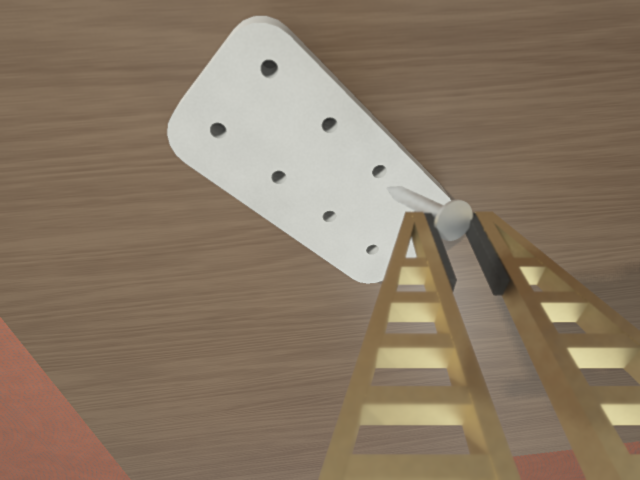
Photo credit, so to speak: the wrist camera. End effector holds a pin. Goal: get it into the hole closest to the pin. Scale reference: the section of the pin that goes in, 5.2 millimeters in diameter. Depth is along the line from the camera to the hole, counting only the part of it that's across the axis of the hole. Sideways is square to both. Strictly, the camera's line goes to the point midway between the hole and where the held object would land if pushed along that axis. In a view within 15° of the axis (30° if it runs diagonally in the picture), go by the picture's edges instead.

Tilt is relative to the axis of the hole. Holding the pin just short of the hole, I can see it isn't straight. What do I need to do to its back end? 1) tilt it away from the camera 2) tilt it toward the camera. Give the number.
1
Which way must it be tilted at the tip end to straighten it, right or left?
right
